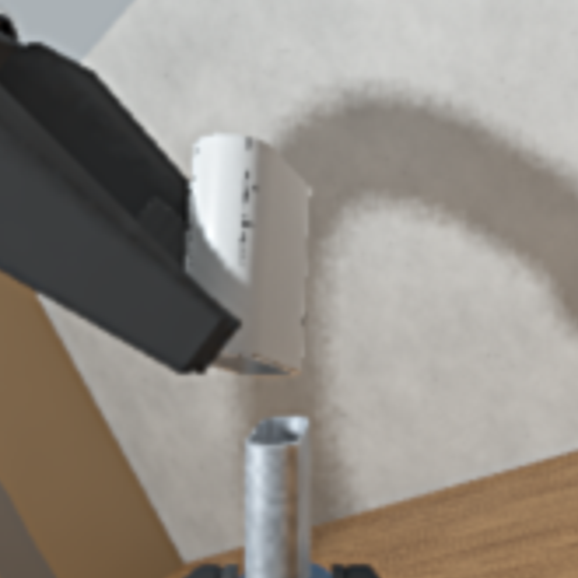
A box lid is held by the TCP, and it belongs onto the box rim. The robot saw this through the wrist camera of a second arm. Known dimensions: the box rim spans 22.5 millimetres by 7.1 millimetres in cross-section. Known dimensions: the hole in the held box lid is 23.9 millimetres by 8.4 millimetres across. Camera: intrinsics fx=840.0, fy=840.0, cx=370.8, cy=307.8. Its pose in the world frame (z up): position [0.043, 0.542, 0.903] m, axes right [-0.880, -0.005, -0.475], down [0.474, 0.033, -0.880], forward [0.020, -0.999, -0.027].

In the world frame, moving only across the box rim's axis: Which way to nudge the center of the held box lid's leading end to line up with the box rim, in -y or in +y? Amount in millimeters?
Unclear from this view: somewhere between 5.0 mm +y and 15.0 mm +y. A closer look or another angle would help.
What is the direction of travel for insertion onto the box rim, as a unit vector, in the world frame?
[0.47, 0.00, -0.88]
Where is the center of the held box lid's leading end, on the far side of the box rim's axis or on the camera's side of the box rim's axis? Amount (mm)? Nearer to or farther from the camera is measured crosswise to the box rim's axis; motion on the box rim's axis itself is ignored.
Can't tell exactly from this view: somewhere between 6.0 mm to the far side and 17.0 mm to the far side. A closer look or another angle would help.
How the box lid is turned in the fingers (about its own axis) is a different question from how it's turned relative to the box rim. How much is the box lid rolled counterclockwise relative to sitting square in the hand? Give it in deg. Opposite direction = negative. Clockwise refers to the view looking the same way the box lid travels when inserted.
-3
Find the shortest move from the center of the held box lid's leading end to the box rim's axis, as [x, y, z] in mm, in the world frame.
[-5.1, 7.3, -2.8]
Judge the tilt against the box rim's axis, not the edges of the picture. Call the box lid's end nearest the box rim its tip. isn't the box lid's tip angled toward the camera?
yes
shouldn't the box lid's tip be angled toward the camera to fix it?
no
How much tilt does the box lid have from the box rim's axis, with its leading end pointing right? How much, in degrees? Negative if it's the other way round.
-3
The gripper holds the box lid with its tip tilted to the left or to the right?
The tip is tilted to the left.
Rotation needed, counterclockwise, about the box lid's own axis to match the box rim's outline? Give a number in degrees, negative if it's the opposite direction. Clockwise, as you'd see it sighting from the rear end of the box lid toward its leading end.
+14
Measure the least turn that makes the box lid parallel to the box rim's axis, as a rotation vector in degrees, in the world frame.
[-11, 2, -6]
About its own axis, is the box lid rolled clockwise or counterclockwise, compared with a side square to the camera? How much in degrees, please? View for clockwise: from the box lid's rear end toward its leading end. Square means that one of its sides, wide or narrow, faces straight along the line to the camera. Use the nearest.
22° clockwise
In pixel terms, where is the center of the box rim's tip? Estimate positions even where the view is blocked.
(279, 430)
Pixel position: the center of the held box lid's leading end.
(244, 366)
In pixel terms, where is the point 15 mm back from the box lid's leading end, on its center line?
(250, 265)
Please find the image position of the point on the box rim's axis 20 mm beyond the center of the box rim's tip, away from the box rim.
(278, 283)
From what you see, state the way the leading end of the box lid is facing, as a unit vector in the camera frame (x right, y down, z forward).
[-0.03, 0.98, -0.19]
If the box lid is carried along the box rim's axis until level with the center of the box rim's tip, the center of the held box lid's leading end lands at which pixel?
(244, 421)
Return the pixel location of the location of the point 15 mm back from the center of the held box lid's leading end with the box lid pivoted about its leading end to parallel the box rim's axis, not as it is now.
(243, 262)
